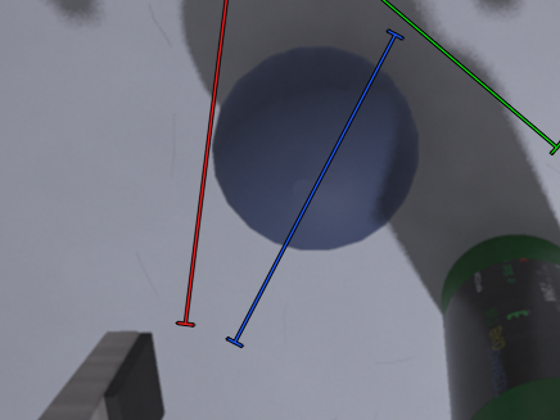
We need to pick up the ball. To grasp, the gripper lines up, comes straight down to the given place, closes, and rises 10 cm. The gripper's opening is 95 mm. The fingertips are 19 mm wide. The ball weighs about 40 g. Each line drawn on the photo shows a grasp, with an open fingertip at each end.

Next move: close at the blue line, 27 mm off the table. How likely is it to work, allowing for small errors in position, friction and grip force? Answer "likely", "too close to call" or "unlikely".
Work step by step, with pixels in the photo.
Open fingertips: (234, 342) and (395, 34)
Way in: clear.
The fingers overlap it by 23 mm from their tips.
Width at the pads: 50 mm
Once gripped, the pads press on it about 10° from head-on.
Weight: about 40 g
Center of mass: (317, 148), 4 mm horizontally from the middle of where it's gripped
The pads can hold that.
Answer: likely
